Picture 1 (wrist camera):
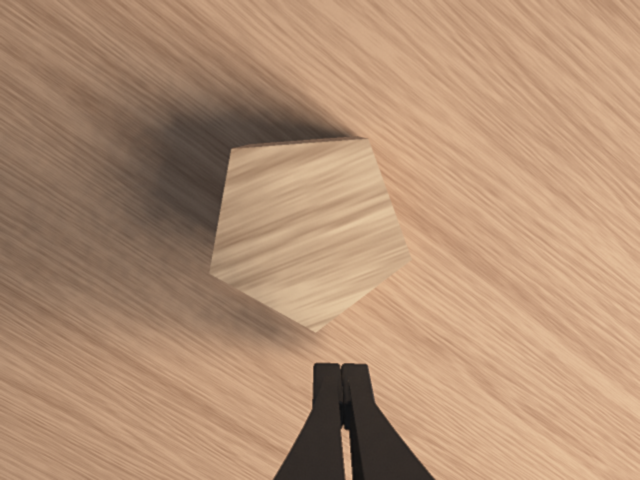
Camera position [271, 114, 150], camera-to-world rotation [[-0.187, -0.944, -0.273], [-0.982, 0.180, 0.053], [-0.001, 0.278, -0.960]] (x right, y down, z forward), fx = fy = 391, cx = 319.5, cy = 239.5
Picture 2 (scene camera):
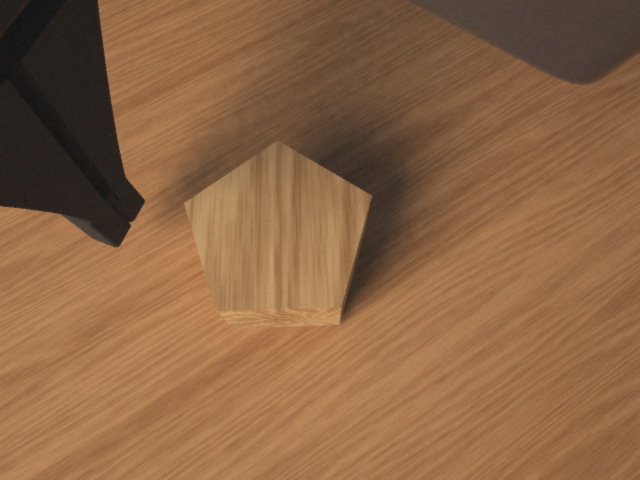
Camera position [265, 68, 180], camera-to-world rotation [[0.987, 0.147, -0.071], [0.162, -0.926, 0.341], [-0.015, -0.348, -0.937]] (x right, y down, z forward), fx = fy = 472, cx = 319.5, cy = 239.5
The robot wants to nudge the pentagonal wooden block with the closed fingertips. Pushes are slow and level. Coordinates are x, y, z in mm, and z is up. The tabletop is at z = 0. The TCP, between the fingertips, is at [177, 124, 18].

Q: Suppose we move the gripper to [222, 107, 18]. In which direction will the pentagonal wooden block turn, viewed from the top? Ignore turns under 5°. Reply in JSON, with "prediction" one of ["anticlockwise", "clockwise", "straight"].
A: {"prediction": "anticlockwise"}

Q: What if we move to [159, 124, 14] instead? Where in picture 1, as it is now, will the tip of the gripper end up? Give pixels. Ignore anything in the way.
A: [347, 406]
